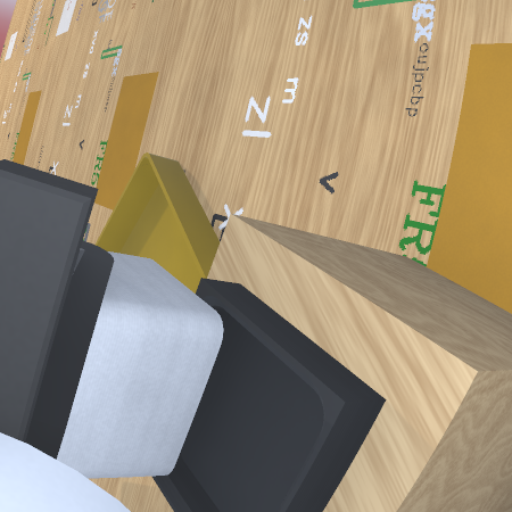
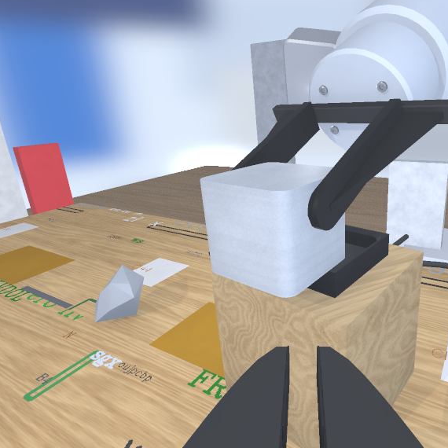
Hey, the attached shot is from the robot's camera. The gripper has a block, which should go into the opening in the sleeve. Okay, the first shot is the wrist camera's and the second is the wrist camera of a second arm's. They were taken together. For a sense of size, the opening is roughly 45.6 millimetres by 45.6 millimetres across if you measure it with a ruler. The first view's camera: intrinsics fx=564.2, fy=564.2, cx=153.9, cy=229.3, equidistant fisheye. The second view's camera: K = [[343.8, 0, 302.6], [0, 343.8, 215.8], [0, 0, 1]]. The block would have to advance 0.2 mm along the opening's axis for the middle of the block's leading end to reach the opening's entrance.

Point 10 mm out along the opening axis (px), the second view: (319, 221)

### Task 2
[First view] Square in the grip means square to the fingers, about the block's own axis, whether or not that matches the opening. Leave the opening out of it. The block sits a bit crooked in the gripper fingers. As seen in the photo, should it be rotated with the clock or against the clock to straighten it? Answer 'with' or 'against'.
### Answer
with
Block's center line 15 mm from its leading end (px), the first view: (103, 358)
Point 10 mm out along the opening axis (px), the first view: (178, 435)
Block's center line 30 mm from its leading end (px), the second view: (276, 197)
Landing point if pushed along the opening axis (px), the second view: (280, 262)
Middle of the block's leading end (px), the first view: (155, 362)

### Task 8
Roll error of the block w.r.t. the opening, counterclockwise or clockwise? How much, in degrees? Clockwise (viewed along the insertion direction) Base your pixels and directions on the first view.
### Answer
Counterclockwise, 2.8°

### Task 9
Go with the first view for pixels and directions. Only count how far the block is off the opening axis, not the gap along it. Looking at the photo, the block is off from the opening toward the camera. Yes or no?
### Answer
No
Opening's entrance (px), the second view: (319, 239)
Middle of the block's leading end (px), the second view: (280, 262)
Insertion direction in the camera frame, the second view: [0.04, 0.95, 0.32]
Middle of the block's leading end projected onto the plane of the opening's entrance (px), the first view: (156, 362)
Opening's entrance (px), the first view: (216, 434)

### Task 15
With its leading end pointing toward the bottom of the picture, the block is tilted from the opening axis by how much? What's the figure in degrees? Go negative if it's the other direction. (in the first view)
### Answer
0.0
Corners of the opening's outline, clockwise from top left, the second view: (256, 244), (310, 219), (380, 234), (332, 268)
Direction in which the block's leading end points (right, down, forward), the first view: [0.86, 0.17, 0.48]

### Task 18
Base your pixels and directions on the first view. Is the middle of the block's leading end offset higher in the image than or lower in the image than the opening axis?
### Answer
Higher

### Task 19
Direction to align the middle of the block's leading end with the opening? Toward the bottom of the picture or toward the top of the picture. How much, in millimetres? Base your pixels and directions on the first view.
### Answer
Down, 16.9 mm
